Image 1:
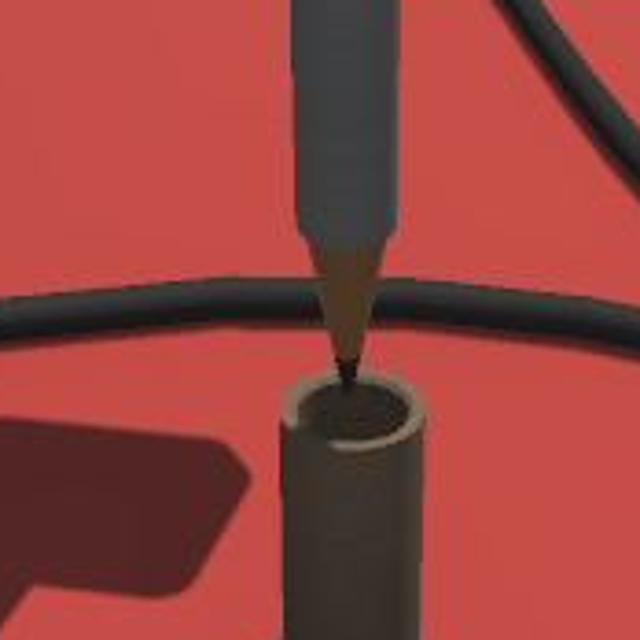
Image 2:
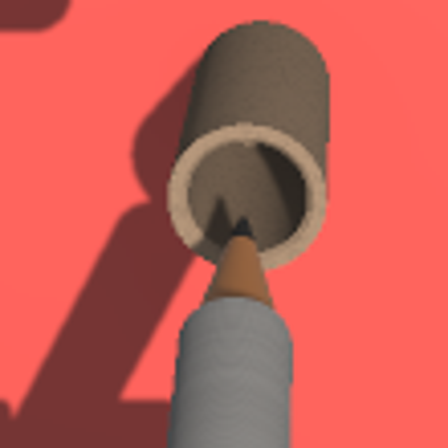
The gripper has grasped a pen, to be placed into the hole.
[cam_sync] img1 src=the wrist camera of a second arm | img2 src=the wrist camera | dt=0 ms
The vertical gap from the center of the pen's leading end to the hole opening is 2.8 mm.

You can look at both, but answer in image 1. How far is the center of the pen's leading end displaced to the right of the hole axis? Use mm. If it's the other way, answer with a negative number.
-0.5
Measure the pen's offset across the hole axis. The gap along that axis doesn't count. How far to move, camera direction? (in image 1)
1.1 mm away from the camera.
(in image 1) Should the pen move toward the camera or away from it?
away
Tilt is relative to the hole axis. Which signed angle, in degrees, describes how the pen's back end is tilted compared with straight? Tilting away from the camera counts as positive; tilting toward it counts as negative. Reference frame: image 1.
-7°
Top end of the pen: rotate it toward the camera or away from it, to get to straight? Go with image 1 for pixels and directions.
Away
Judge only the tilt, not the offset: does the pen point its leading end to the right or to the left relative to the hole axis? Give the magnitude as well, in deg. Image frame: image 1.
0 degrees
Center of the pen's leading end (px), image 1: x=347, y=391
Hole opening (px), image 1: x=352, y=407
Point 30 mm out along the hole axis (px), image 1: x=353, y=165
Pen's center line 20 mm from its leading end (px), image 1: x=346, y=244
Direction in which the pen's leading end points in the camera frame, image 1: [-0.03, 0.80, 0.59]
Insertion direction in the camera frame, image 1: [-0.03, 0.87, 0.49]
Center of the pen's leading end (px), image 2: x=243, y=221
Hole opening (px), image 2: x=247, y=200
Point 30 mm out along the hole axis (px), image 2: x=230, y=327
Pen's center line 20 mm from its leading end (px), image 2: x=236, y=328
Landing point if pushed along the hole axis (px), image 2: x=244, y=210
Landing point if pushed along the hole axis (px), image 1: x=347, y=412
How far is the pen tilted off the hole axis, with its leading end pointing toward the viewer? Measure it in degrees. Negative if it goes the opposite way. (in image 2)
7
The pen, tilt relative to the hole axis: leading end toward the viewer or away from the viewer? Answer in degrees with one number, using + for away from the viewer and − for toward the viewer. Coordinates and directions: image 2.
-7
